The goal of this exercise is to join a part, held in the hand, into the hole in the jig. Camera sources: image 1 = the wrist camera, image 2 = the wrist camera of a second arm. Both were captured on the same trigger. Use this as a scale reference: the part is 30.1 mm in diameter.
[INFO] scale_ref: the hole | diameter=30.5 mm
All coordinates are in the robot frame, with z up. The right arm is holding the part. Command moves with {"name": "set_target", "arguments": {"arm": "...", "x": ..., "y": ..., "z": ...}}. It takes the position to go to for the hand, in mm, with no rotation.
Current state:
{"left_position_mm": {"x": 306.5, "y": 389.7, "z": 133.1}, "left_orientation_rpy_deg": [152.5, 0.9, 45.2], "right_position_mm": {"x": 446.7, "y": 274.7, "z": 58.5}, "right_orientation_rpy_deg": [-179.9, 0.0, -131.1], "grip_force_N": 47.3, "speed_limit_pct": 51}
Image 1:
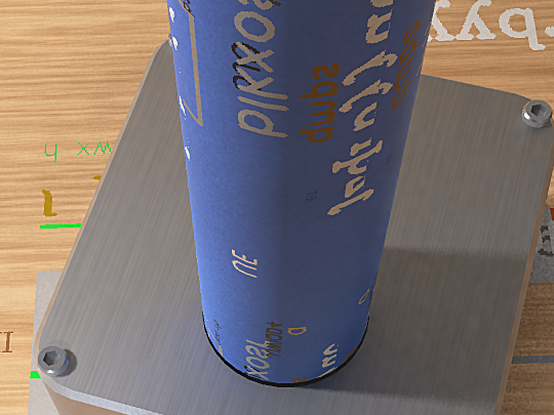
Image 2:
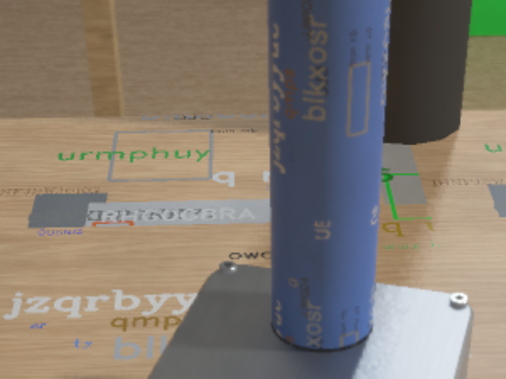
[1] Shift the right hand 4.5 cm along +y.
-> {"name": "set_target", "arguments": {"arm": "right", "x": 446.7, "y": 319.7, "z": 58.5}}
